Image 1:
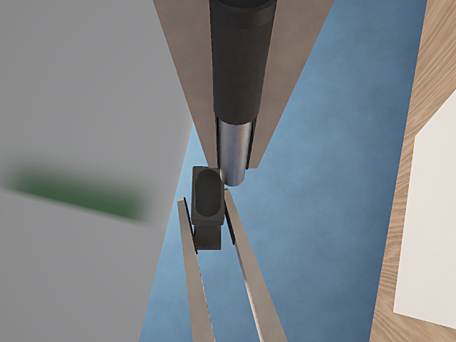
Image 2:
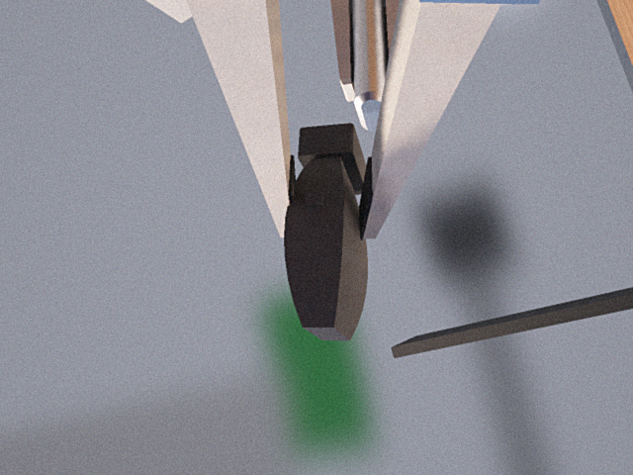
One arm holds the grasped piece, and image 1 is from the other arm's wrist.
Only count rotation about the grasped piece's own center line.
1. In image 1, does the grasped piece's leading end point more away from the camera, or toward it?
toward
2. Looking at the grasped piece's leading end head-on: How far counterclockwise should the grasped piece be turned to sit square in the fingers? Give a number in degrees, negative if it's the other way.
+14
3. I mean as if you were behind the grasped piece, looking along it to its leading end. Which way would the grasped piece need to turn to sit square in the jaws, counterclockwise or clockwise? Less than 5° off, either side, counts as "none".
clockwise
